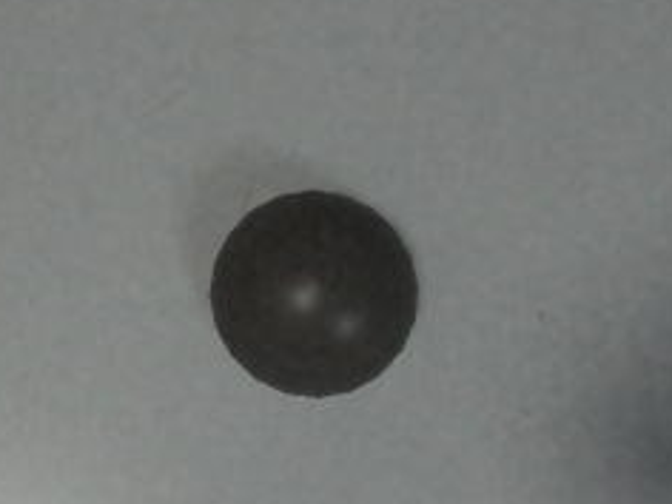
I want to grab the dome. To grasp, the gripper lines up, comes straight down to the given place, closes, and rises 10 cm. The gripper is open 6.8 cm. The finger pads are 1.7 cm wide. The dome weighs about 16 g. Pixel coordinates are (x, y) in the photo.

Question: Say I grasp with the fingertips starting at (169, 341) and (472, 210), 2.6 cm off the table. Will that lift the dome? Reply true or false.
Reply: false
